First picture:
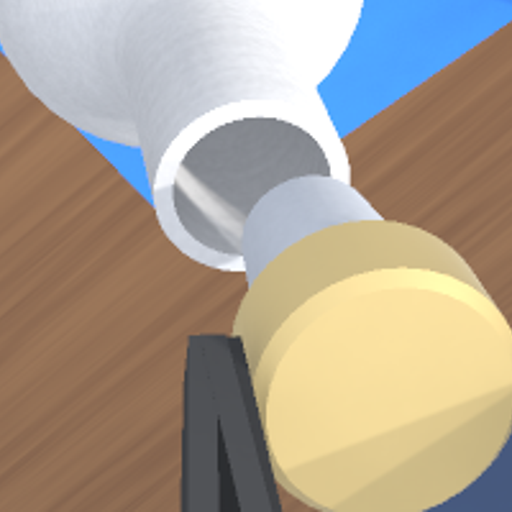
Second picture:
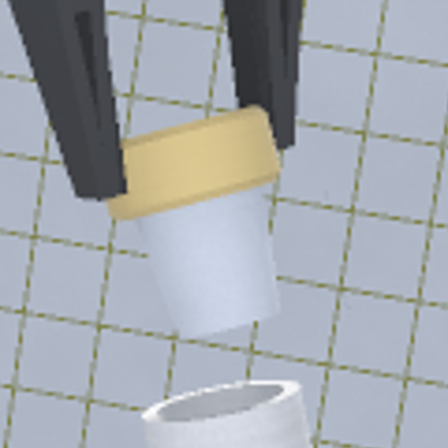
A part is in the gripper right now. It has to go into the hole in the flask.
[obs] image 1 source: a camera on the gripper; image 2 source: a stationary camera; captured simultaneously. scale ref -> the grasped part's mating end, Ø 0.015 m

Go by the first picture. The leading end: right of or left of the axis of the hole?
Right
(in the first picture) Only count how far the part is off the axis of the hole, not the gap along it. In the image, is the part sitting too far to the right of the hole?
Yes
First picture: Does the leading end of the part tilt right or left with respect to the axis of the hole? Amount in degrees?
Left, 3°
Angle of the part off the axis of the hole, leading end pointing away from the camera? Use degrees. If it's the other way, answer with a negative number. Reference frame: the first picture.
6
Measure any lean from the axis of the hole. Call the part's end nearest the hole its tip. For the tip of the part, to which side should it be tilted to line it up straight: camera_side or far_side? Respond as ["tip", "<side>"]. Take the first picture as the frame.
["tip", "camera_side"]
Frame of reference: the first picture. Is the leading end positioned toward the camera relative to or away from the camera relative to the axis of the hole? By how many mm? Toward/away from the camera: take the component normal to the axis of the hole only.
Away, 1 mm
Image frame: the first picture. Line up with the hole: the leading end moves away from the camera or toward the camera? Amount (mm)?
Toward, 1 mm
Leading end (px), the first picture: [308, 238]
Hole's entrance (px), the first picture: [252, 187]
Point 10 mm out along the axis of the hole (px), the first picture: [274, 252]
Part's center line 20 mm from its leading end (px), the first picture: [374, 370]
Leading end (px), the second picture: [229, 325]
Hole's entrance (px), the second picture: [220, 400]
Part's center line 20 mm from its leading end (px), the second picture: [187, 161]
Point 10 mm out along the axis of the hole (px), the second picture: [204, 318]
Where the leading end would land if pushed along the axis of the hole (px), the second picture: [243, 393]
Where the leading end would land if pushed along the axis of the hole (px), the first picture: [288, 186]
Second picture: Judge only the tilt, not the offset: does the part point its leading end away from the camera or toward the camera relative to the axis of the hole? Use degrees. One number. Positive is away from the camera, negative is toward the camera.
-6
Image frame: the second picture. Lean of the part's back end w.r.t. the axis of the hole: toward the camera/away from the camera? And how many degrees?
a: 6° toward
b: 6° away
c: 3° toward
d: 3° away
b
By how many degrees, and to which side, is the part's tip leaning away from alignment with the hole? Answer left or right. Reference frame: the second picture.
4 degrees, right
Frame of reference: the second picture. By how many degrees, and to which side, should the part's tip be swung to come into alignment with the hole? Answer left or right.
4 degrees, left
